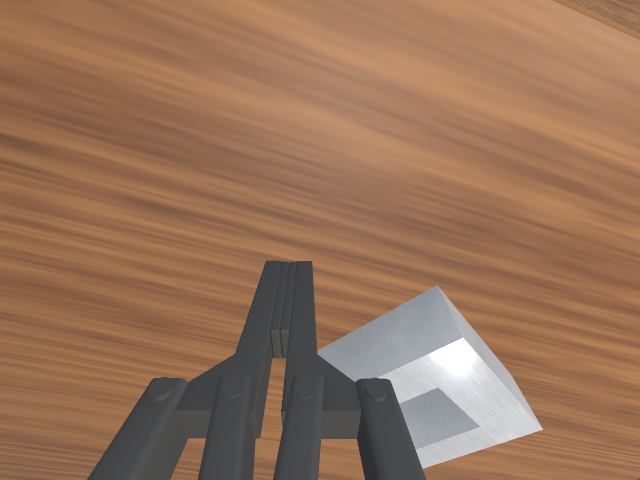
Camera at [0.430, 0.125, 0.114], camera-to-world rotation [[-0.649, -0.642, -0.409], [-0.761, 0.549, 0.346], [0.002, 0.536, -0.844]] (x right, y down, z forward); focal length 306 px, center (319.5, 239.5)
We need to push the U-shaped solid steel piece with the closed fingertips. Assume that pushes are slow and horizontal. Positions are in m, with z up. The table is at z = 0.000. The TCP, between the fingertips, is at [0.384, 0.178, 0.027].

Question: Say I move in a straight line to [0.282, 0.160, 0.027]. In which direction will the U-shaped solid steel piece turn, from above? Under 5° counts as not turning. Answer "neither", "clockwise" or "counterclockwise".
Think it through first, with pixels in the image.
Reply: The push goes from [289, 273] to [465, 381].
In the image, it goes mostly right.
The center of mass is at [434, 384]. Projected to the push's height, it's at [440, 404].
The push's line passes above the center of mass.
Pushing right, above the center of mass, turns it clockwise.
Answer: clockwise

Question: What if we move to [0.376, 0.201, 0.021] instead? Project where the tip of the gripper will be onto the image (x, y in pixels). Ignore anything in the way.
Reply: [264, 304]
